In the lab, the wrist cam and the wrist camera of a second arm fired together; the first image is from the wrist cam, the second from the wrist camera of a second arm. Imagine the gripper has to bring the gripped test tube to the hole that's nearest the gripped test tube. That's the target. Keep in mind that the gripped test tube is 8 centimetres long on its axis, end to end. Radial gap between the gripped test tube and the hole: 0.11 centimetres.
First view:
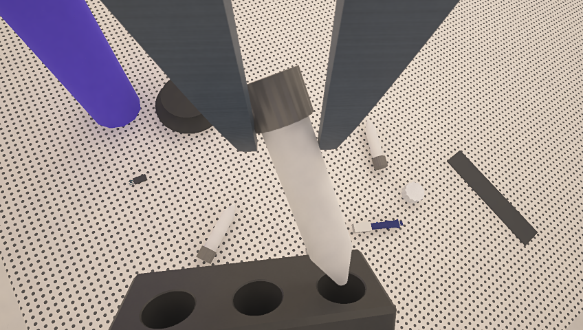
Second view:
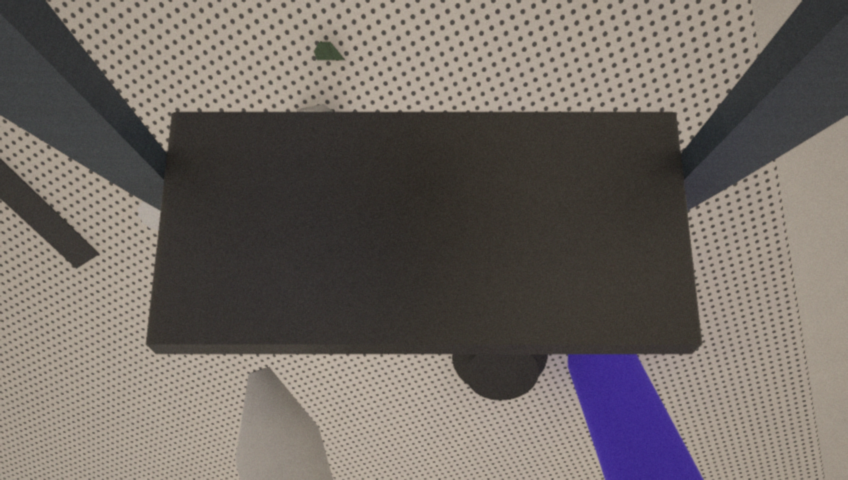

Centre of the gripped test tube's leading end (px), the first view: [342, 281]
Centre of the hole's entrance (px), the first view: [341, 285]
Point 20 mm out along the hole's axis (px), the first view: [342, 240]
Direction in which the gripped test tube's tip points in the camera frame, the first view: [0.33, 0.90, 0.28]
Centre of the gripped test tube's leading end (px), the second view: [259, 370]
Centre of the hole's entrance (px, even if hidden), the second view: [262, 351]
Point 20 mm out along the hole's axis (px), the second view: [255, 454]
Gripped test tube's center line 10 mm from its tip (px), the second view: [271, 419]
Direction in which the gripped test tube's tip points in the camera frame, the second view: [-0.30, -0.95, 0.12]
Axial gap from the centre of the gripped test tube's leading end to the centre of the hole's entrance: 4 mm
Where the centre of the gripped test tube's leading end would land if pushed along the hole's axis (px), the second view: [260, 351]
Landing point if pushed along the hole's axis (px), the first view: [341, 289]

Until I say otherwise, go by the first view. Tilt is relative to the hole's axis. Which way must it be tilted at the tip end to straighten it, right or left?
left

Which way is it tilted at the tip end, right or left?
right

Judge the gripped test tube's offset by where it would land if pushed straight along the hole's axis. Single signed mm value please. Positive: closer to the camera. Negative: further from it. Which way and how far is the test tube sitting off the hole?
2

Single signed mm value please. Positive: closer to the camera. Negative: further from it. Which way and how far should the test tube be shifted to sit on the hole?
-2

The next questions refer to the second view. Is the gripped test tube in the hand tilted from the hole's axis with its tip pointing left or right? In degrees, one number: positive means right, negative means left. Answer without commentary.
-18
